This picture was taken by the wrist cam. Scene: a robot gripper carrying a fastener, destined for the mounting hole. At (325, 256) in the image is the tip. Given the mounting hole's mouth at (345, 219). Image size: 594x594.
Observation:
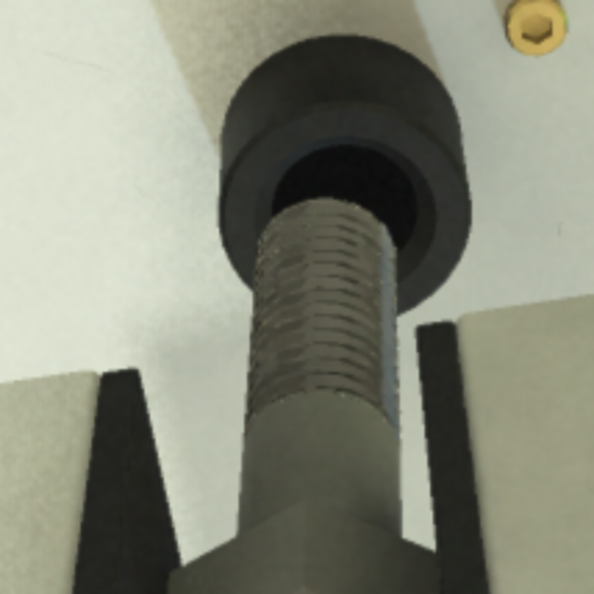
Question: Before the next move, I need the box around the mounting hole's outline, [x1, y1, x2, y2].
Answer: [271, 152, 418, 283]

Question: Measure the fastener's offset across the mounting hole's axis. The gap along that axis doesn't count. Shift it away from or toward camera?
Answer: Away

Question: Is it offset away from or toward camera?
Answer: Toward

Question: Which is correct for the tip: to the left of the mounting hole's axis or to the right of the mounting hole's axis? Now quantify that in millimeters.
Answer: 1.2 mm left

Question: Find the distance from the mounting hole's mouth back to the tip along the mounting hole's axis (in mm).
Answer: 10.7

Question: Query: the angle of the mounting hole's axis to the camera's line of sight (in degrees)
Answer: 27.8

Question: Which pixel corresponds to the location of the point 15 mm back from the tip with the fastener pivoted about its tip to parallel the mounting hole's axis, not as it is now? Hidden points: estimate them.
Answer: (330, 400)

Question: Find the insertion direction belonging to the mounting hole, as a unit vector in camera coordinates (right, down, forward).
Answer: [-0.01, -0.37, 0.93]

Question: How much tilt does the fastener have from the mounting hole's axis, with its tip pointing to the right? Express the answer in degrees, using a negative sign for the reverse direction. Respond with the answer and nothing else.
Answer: 1.6

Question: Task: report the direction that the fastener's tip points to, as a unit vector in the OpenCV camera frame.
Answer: [0.02, -0.41, 0.91]

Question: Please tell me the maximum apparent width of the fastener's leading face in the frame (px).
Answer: 137

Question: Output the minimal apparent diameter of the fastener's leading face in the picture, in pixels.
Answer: 117

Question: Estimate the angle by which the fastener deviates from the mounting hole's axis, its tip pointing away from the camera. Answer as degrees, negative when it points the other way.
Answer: -2.5

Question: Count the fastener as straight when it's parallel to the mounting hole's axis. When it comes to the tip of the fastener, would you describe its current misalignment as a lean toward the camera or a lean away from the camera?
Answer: Toward

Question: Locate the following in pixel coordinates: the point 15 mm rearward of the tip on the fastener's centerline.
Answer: (322, 411)
